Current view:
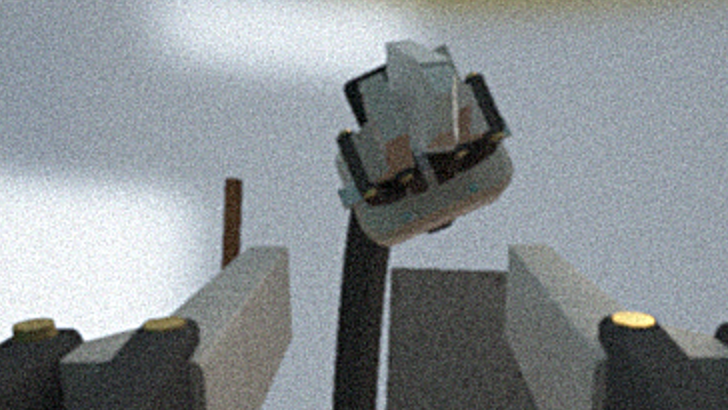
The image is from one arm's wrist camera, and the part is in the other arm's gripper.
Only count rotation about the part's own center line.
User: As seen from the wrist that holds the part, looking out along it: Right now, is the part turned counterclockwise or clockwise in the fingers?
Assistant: Counterclockwise
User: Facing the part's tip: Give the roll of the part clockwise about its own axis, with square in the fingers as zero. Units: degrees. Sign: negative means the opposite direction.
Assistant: 18
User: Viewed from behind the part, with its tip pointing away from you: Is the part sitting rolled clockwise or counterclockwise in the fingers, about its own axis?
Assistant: Counterclockwise
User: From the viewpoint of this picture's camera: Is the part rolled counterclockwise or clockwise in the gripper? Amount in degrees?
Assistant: Clockwise, 18°
